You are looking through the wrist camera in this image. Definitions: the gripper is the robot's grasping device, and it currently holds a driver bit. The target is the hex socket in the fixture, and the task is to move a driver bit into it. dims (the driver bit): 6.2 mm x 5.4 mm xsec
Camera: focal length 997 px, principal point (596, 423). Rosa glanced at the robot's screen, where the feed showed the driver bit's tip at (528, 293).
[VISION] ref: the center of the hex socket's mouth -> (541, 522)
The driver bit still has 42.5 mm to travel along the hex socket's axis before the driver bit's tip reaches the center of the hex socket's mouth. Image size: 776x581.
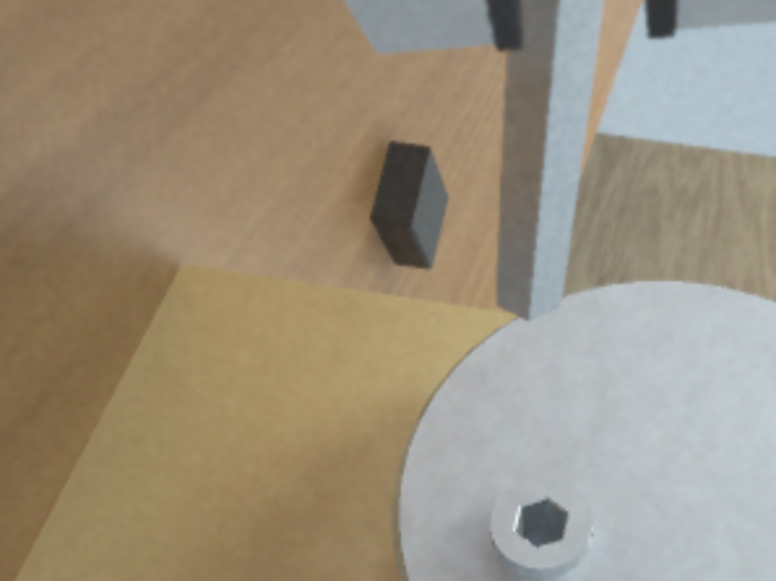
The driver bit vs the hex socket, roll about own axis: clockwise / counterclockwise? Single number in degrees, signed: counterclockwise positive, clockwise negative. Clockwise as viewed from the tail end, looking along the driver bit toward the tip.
13
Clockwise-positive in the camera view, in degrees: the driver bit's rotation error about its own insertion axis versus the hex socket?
-13°
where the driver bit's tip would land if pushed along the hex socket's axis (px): (541, 522)
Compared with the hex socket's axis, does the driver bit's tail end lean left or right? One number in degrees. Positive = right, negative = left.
5
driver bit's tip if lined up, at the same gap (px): (527, 293)
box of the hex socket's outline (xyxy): [516, 499, 566, 545]
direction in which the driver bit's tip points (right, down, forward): [-0.11, 0.48, 0.87]
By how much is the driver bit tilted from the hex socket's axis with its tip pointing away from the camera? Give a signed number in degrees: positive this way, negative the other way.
4
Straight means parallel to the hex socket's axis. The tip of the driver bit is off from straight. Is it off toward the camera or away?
away
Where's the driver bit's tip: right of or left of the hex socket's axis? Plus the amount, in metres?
0.0000 m
